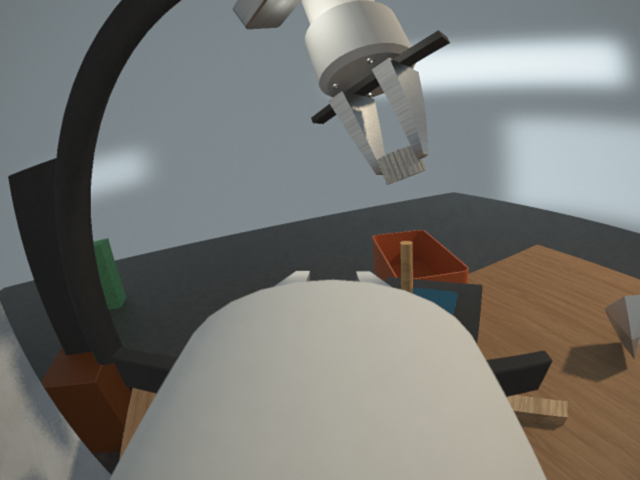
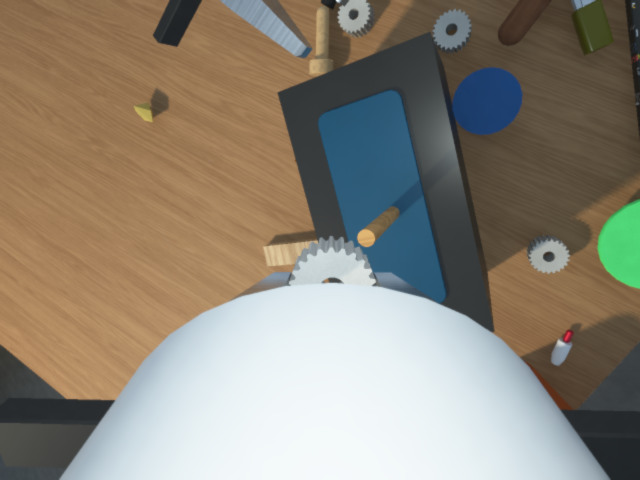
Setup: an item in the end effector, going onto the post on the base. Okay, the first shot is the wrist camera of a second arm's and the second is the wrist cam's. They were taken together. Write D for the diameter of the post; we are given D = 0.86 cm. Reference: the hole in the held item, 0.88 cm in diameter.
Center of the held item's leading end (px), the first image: (406, 177)
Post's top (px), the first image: (406, 242)
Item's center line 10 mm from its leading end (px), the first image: (401, 163)
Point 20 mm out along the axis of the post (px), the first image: (405, 214)
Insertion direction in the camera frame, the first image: [0.12, 0.95, 0.29]
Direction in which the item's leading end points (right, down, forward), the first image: [0.37, 0.93, 0.07]
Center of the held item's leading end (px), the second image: (332, 273)
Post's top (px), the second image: (366, 238)
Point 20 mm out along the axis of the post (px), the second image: (354, 249)
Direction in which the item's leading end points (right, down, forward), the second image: [0.04, -0.20, 0.98]
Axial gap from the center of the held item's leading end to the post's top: 45 mm
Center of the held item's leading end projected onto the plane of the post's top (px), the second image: (363, 243)
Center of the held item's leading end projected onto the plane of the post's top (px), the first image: (409, 241)

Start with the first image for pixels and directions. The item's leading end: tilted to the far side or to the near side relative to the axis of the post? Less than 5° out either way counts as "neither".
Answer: Near side

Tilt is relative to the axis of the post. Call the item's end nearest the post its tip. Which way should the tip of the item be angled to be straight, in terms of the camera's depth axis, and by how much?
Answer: Away from the camera, 7.8°

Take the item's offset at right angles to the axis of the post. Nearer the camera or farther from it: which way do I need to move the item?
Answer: Nearer the camera.

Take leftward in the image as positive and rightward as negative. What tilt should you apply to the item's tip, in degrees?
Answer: 17.9°

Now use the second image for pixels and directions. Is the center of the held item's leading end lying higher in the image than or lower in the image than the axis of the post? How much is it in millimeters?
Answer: 3 mm lower

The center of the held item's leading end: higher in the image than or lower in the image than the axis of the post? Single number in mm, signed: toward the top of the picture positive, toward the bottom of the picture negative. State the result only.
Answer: -3

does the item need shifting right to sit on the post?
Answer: yes

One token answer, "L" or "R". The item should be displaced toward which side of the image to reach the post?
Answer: R
